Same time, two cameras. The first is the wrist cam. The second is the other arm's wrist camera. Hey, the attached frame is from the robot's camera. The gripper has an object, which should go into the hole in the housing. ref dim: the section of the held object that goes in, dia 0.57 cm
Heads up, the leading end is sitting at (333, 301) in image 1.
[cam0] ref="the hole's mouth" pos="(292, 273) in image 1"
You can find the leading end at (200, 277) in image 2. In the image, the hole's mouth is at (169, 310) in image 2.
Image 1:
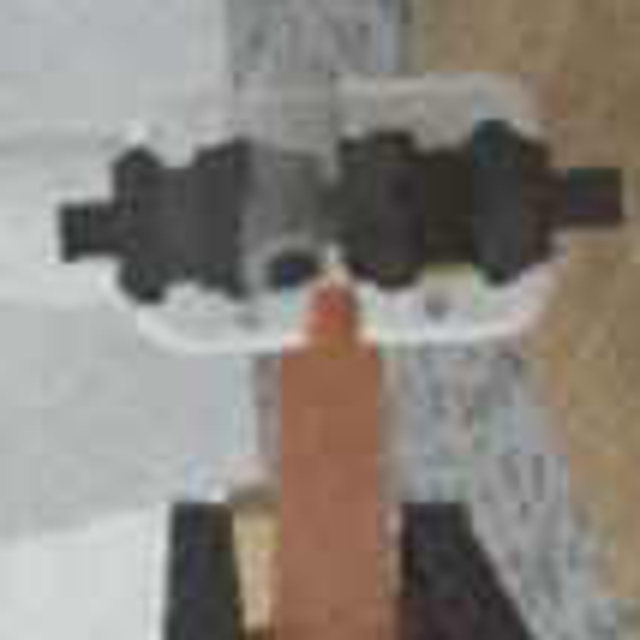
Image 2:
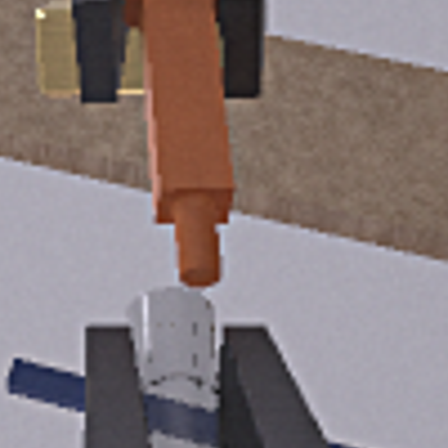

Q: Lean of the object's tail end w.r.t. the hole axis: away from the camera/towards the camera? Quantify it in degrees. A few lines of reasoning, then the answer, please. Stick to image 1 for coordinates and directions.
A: Leading end at (333, 301)
30 mm back along its center line: (332, 511)
If it were straight, that would be at (336, 501)
The difference has a component of 10.4 px away from the camera
At about 7.62 px/mm, that's 10.4 / 7.62 = 1.4 mm
Its tail end leans asin(1.4 / 30) = 3° that way, so its leading end points towards the camera
So: Away, 3 deg
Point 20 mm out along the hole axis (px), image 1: (290, 395)
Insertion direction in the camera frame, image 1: [0.09, -0.61, 0.79]
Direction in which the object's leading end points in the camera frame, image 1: [0.10, -0.65, 0.76]
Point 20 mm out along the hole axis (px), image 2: (160, 187)
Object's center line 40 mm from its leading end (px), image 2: (178, 44)
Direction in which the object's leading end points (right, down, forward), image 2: [0.01, 0.82, -0.57]
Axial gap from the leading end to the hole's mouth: 4.8 mm
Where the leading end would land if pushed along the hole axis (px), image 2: (203, 308)
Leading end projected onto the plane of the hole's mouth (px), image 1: (333, 274)
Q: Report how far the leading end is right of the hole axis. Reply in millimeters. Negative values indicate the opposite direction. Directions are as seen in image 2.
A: 4.4
